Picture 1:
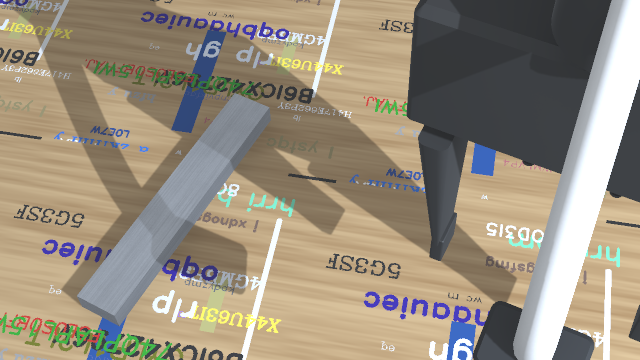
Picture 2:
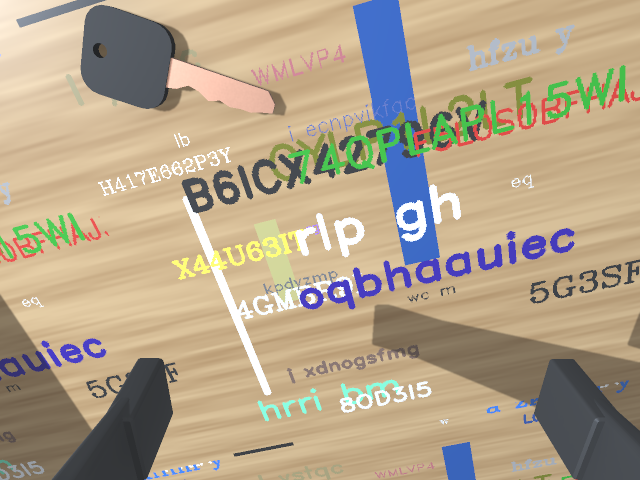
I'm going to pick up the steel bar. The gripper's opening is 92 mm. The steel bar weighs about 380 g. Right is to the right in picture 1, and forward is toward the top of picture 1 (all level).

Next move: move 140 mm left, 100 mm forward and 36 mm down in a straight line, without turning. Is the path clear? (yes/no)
yes
